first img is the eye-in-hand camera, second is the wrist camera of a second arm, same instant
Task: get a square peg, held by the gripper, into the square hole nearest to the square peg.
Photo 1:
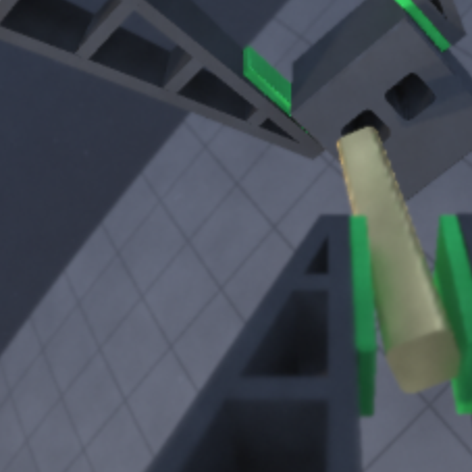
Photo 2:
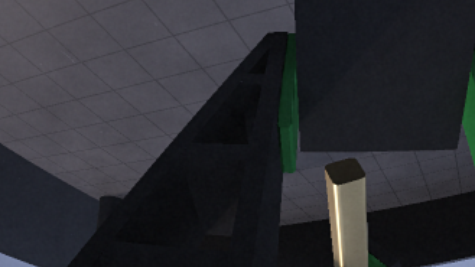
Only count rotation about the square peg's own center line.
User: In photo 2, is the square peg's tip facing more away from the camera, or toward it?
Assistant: Toward
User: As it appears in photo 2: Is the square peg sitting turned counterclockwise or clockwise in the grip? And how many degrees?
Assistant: 22 deg clockwise
